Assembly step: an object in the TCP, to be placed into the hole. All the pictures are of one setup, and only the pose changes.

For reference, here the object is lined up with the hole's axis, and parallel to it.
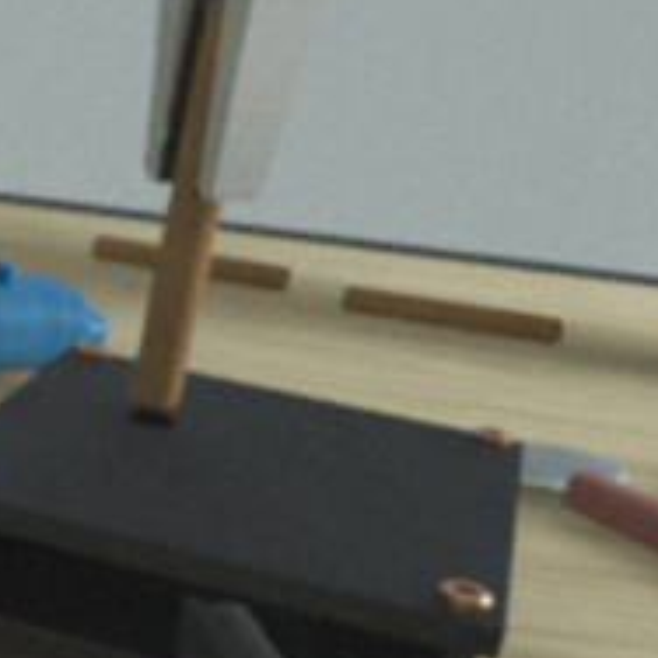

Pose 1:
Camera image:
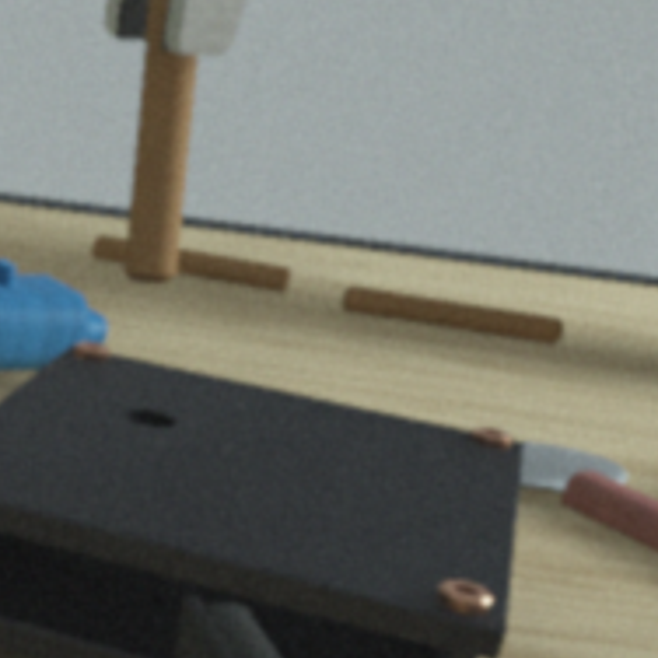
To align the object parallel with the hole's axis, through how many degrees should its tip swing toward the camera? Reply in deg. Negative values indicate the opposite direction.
-10

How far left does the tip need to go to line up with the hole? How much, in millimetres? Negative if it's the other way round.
-4.4
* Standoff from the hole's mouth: 21.9 mm

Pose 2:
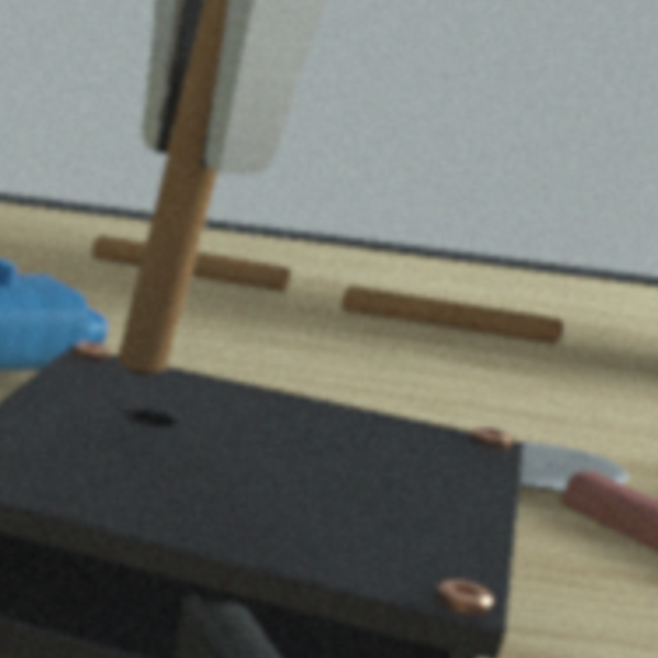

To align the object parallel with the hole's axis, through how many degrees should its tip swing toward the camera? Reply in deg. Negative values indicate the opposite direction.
8

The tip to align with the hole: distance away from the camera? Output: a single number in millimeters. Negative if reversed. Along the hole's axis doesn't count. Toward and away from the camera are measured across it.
-2.6

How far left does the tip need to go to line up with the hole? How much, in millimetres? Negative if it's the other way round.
-3.1
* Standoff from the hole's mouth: 7.1 mm

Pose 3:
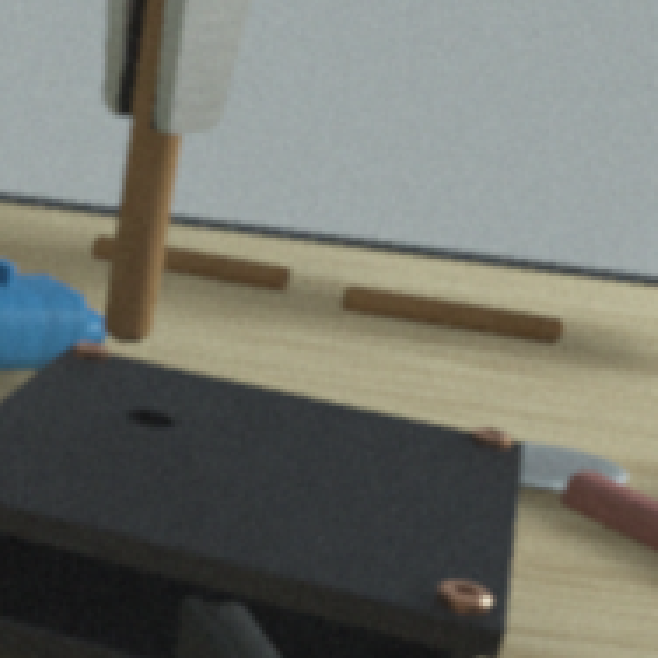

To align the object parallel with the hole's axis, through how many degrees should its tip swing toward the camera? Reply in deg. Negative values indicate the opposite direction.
5

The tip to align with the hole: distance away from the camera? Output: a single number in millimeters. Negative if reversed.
-6.6

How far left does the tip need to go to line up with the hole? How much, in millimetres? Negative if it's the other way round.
-6.3
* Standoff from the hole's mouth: 10.7 mm

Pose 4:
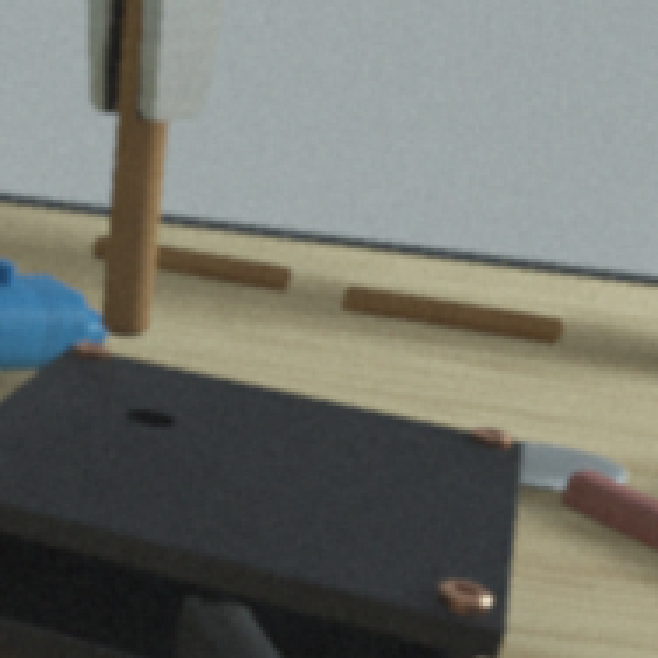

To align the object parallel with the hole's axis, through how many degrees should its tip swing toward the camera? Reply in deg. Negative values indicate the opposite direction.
0

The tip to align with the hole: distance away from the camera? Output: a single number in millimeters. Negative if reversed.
-8.1

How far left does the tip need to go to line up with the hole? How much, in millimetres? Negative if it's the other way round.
-6.7
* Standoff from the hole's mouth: 11.0 mm
